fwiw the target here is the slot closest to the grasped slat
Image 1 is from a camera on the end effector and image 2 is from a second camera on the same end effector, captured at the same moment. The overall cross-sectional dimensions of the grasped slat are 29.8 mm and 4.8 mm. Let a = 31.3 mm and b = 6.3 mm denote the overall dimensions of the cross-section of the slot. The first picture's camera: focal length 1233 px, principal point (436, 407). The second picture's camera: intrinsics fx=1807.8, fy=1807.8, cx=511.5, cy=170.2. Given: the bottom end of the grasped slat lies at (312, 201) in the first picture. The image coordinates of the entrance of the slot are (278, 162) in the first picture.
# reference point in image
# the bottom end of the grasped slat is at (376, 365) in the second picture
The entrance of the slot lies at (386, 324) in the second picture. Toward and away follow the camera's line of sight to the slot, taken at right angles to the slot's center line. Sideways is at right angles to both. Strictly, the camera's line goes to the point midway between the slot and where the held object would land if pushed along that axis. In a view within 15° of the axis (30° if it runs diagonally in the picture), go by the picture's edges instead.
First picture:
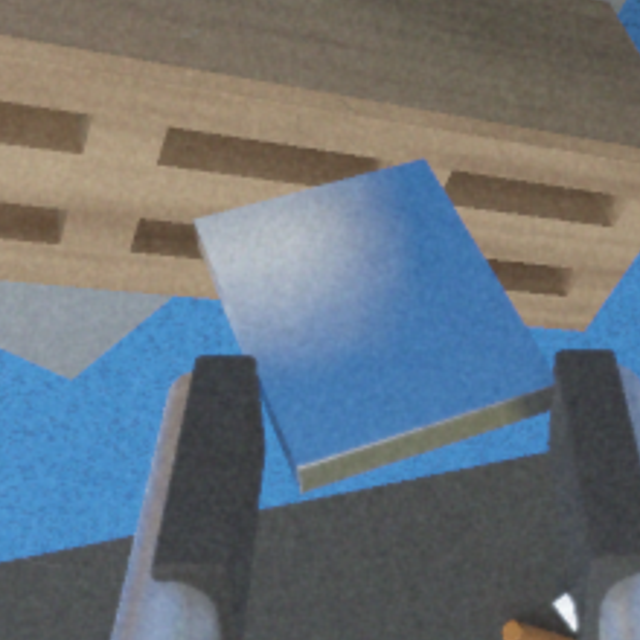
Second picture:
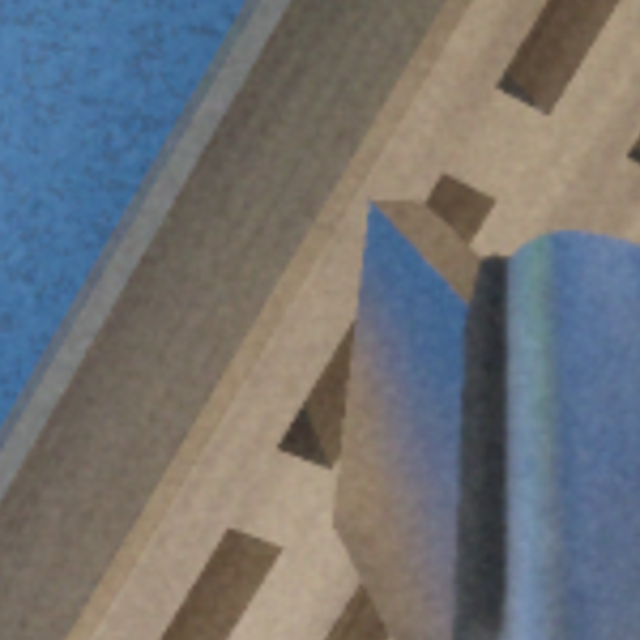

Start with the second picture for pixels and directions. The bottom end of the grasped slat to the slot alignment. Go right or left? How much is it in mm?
2 mm right
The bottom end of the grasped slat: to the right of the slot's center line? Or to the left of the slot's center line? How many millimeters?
2 mm left
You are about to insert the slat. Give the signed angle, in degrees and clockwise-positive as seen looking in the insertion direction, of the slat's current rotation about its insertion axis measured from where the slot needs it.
-23°
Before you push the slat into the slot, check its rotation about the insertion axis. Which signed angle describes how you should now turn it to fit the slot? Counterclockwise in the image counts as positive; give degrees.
-23°
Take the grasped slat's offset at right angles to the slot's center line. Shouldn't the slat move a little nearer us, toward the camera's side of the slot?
No
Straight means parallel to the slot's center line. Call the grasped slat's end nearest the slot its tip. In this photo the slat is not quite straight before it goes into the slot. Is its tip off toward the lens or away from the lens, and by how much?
Away from the lens, 6°
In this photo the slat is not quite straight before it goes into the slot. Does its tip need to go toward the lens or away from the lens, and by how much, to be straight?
Toward the lens, 6°
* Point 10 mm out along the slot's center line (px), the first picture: (294, 214)
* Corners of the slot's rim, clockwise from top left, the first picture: (168, 126), (393, 160), (377, 195), (156, 165)
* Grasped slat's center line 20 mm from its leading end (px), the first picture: (369, 314)
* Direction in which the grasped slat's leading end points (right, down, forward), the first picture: [-0.38, -0.74, 0.55]
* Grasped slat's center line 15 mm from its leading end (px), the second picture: (421, 428)
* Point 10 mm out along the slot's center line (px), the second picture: (412, 372)
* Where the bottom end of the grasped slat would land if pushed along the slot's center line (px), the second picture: (345, 304)
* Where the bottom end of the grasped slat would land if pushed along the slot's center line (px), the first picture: (291, 135)
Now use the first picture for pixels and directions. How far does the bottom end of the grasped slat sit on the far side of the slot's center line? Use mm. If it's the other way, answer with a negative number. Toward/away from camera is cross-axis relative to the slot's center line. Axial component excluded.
-4
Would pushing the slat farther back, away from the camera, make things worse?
No
